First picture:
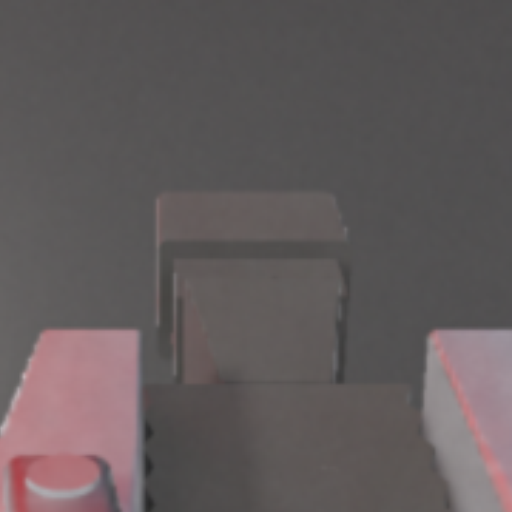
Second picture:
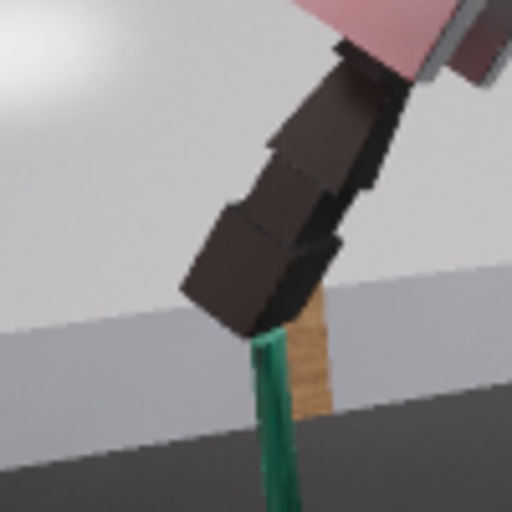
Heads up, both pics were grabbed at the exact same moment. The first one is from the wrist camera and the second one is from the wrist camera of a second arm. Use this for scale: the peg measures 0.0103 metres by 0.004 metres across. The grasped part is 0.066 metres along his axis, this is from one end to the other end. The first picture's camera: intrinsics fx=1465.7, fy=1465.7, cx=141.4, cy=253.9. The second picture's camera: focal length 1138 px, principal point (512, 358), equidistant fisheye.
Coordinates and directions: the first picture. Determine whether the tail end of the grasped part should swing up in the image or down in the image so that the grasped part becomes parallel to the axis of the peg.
up
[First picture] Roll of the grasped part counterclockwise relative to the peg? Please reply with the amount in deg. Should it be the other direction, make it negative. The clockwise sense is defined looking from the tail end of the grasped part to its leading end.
-13
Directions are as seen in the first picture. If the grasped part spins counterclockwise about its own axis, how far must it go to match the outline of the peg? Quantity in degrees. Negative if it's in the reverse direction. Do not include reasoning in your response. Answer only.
13
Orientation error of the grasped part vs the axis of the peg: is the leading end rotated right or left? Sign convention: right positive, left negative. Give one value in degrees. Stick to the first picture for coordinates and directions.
-3
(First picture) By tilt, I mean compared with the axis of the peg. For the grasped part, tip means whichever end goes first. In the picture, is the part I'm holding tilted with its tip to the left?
Yes
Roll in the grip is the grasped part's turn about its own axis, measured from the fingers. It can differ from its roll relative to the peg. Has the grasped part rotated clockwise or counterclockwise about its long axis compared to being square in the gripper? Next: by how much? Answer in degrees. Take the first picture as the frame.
0°
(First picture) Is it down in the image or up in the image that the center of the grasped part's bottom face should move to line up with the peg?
down
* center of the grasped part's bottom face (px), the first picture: (244, 247)
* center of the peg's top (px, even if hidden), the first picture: (253, 289)
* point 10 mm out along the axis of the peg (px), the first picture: (254, 270)
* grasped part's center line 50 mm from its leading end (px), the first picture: (284, 475)
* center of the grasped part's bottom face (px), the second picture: (239, 305)
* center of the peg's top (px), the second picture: (267, 335)
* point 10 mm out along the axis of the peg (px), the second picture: (262, 271)
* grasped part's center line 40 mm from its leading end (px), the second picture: (375, 78)
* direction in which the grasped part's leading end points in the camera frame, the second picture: [-0.54, 0.79, 0.30]
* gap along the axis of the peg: 4.9 mm
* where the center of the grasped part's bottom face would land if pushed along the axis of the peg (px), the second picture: (242, 337)
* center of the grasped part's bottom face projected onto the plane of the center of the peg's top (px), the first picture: (243, 257)
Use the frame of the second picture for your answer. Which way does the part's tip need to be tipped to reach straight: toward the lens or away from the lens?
Toward the lens, by 14°.
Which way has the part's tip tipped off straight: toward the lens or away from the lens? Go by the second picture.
Away from the lens, by 14°.
